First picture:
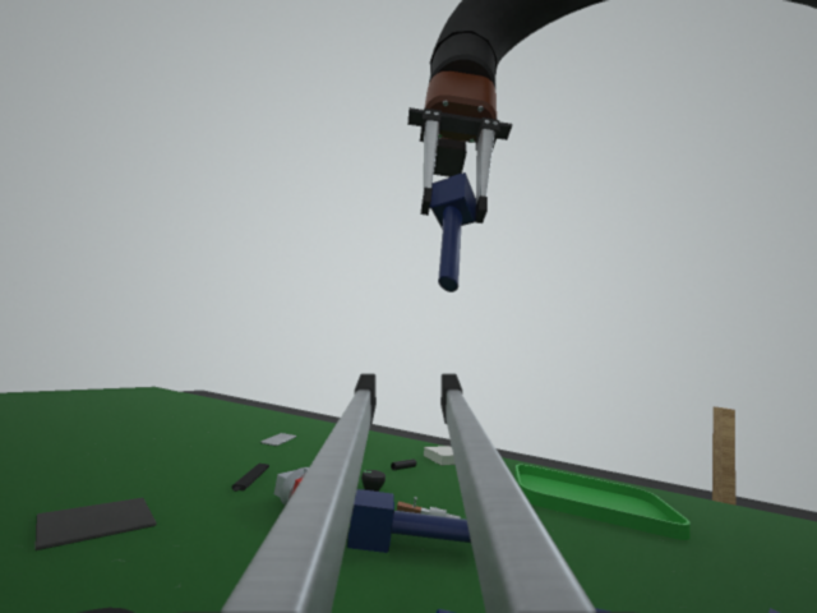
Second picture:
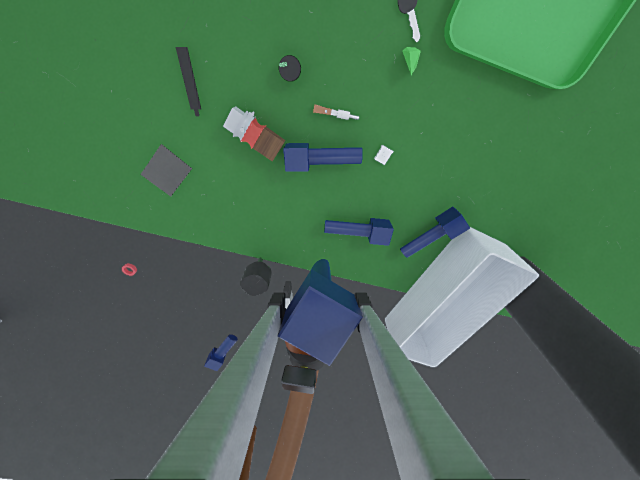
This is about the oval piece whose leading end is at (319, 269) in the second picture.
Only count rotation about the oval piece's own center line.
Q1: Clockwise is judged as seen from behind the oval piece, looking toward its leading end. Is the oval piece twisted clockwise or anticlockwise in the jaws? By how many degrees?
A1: 32 degrees clockwise

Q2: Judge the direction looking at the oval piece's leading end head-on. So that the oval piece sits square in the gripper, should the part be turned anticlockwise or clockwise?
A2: clockwise

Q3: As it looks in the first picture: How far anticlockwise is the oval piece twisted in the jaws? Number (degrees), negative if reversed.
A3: 32

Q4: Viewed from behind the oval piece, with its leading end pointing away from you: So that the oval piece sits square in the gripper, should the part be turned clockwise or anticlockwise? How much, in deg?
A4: 32 degrees anticlockwise
